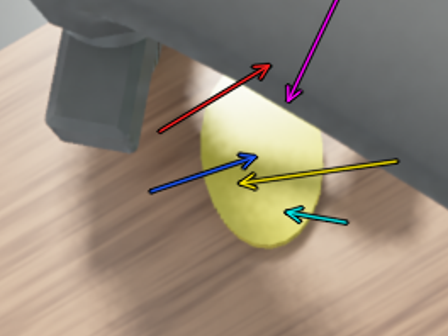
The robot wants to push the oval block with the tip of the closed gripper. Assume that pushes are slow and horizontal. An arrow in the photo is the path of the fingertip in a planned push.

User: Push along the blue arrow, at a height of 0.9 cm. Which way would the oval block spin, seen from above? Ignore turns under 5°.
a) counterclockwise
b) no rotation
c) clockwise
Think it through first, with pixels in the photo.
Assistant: The push goes from (151, 191) to (254, 157).
In the photo, it goes mostly right.
The center of mass is at (262, 154).
The push's line passes through the center of mass.
Pushing right, through the center of mass, slides it with almost no turn.
Answer: b
